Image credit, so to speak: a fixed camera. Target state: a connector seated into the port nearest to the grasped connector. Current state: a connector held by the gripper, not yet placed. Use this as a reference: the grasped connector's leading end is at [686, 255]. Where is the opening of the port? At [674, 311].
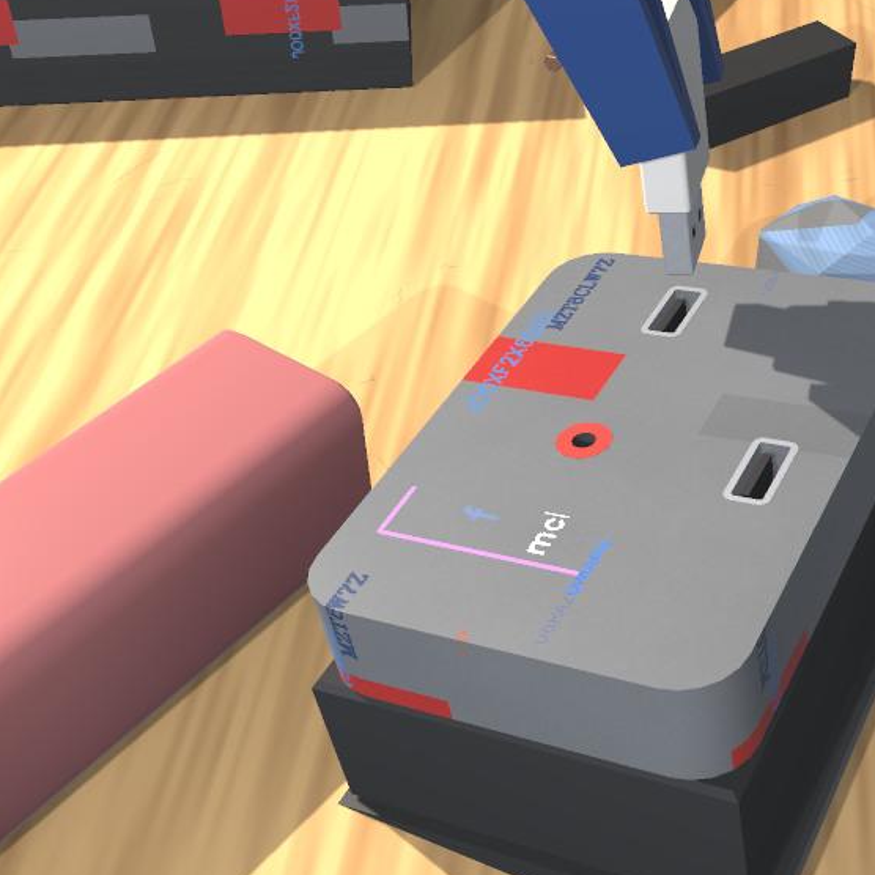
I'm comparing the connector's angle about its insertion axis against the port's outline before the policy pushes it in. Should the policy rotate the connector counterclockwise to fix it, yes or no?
No.

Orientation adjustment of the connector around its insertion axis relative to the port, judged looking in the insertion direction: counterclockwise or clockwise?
clockwise

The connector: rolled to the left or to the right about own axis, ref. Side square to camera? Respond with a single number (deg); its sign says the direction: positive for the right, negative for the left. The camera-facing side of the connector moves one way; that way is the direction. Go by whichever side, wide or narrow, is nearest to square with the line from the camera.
-13.5

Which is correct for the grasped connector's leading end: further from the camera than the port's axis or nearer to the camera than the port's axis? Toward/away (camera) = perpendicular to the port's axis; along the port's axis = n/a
Nearer

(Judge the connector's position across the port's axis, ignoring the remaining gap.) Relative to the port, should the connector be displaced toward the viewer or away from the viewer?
Away from the viewer

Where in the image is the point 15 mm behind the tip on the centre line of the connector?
[676, 169]

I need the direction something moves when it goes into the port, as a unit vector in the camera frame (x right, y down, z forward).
[0.15, 0.75, 0.65]

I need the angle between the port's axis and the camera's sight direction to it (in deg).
57.4°

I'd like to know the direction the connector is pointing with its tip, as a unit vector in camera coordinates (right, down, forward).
[0.15, 0.75, 0.65]

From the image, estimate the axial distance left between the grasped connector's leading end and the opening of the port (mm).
11.1 mm

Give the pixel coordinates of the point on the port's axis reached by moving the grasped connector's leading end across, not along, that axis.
[667, 252]

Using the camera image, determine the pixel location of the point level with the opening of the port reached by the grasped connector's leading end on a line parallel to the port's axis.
[692, 314]

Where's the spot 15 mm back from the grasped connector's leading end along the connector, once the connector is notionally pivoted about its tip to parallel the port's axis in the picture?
[676, 169]
